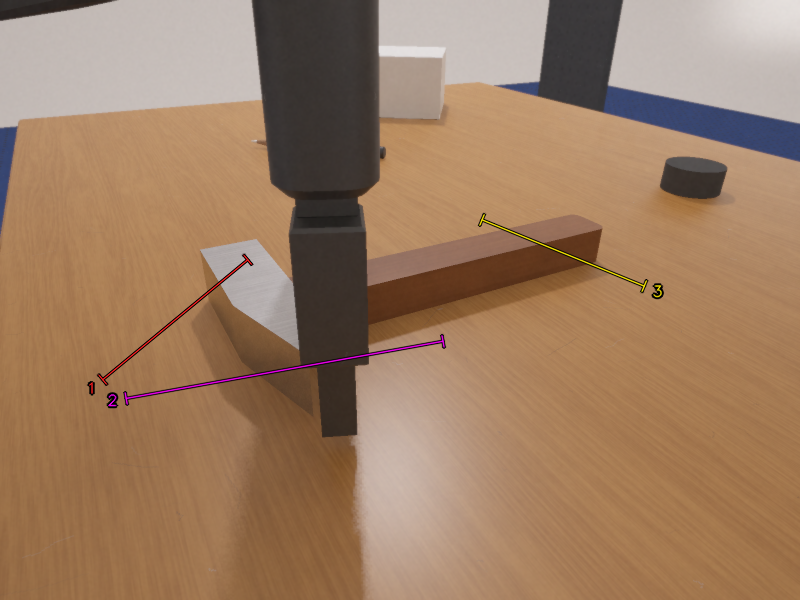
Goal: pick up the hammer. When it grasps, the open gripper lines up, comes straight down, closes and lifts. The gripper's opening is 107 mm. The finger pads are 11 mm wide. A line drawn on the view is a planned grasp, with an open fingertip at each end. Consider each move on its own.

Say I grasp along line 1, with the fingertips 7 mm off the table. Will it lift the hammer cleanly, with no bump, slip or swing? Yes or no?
No

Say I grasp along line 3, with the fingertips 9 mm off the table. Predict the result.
It swings in the fingers, since they grip too far from its center of mass.
